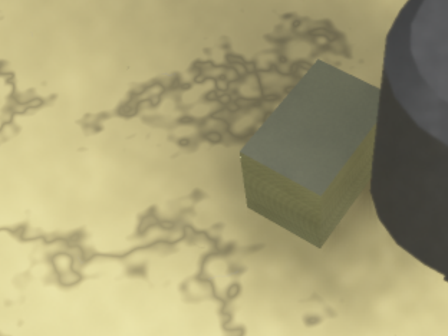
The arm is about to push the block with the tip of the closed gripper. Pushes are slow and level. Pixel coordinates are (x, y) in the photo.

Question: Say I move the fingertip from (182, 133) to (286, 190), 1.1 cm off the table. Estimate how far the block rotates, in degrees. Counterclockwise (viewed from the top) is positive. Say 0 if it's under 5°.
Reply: 27
